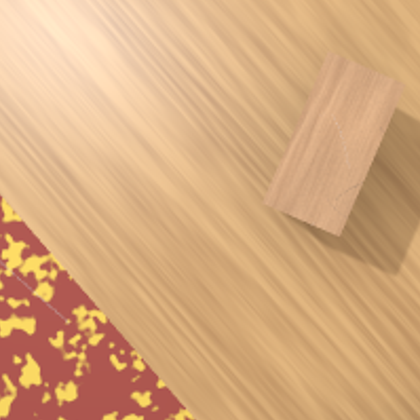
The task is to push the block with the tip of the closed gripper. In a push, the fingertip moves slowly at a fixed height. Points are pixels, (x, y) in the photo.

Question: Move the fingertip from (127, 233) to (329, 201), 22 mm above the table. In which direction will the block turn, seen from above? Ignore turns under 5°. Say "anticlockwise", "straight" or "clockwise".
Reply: anticlockwise
